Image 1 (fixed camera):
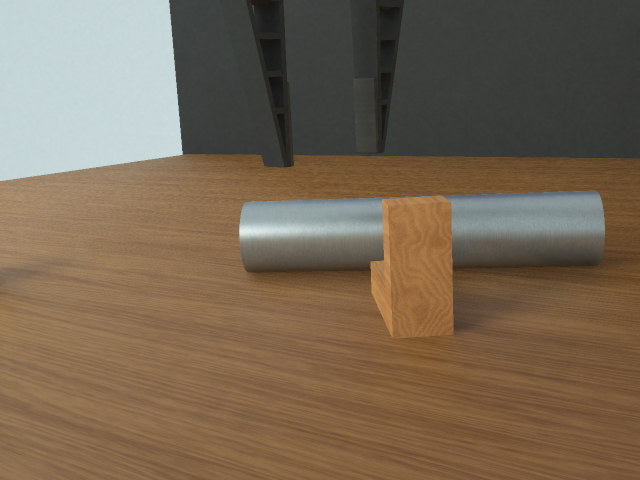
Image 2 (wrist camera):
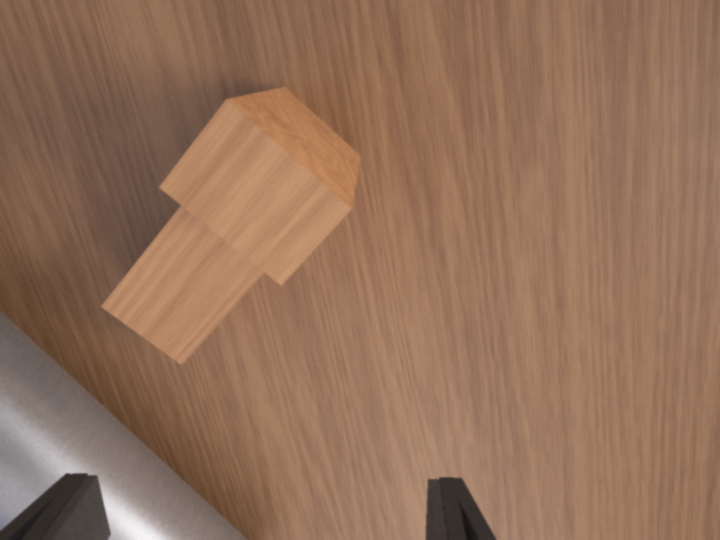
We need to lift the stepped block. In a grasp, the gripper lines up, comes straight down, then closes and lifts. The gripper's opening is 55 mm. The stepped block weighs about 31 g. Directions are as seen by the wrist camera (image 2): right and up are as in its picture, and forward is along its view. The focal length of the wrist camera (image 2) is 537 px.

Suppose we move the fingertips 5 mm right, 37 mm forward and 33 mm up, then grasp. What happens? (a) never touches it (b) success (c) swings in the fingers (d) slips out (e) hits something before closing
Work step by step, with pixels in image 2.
Open fingertips: (197, 299) and (426, 299)
Their height above the table: 27 mm
Way in: clear.
Between the pads: nothing. They close 9 mm to the side of it.
Answer: a

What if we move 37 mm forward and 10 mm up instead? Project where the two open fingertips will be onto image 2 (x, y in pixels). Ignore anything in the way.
(178, 396) and (407, 398)
